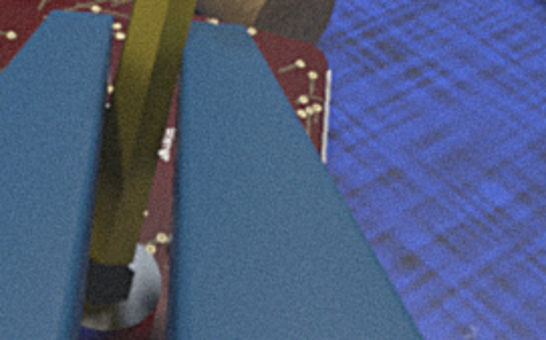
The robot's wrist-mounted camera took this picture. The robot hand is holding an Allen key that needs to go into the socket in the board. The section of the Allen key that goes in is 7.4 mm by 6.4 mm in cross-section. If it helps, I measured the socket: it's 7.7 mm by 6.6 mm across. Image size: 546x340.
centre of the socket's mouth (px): (102, 277)
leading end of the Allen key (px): (102, 254)
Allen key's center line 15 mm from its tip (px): (136, 115)
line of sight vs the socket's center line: 42 deg
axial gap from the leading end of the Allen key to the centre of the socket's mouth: 3.8 mm
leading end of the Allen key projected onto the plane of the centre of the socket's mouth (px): (98, 279)
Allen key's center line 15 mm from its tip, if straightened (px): (123, 146)
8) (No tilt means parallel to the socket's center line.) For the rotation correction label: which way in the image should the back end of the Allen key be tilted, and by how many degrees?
Left, 3°
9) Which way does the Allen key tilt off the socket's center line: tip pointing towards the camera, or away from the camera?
towards
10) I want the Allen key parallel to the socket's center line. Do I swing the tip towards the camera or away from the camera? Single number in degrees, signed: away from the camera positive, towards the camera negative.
+28
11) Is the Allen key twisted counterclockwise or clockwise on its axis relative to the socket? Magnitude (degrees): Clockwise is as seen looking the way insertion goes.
10 deg counterclockwise
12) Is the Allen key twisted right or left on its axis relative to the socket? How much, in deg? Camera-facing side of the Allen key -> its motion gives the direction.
10 deg right
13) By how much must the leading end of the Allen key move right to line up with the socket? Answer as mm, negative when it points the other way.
+0.5
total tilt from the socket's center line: 28 deg
